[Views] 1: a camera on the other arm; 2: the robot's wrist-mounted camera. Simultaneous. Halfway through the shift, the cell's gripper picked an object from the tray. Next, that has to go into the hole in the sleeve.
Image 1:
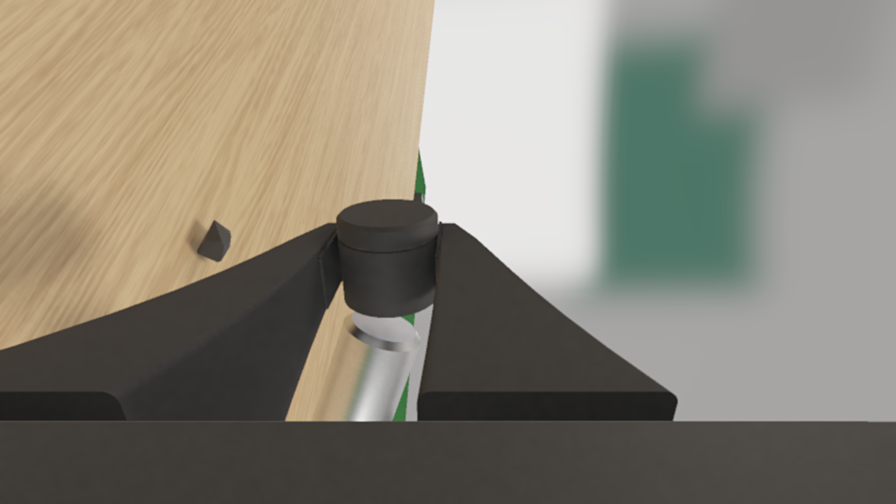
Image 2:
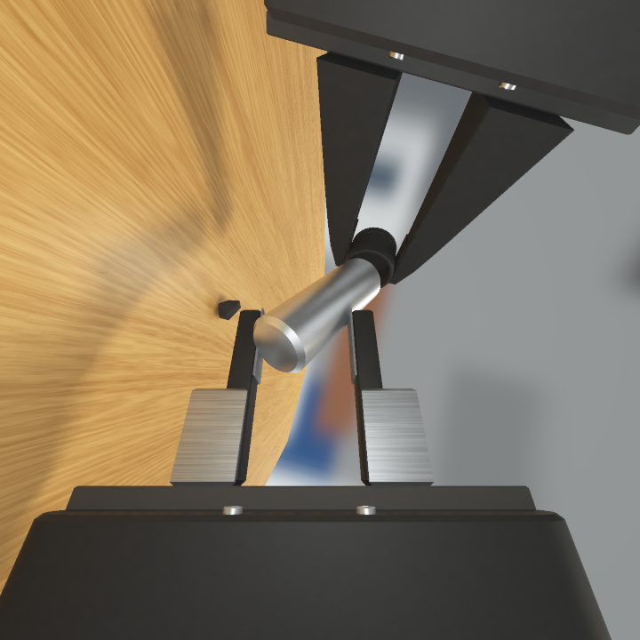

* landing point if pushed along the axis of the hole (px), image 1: [382, 296]
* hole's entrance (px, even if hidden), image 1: [392, 294]
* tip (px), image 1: [384, 324]
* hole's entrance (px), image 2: [367, 271]
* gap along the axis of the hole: 9.8 mm
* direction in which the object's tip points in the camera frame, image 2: [0.54, -0.46, 0.70]
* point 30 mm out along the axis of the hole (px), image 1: [396, 375]
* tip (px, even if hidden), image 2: [360, 279]
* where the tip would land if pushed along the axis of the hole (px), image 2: [363, 268]
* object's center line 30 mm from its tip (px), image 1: [356, 407]
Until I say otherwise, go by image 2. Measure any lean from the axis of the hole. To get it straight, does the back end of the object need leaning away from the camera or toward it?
Away from the camera
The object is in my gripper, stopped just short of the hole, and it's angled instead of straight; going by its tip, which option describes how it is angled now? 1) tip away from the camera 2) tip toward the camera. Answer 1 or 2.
1
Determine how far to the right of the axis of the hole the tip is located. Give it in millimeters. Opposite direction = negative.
-2.5
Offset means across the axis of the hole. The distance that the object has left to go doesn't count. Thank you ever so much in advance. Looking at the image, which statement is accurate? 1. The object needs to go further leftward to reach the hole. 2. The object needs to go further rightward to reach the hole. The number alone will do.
2
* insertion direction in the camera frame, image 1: [0.00, -0.92, -0.38]
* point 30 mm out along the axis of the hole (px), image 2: [357, 307]
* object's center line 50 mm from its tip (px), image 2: [308, 321]
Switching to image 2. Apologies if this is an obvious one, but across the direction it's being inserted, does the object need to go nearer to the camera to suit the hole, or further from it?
further
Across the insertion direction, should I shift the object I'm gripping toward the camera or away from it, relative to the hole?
I should shift it away from the camera.
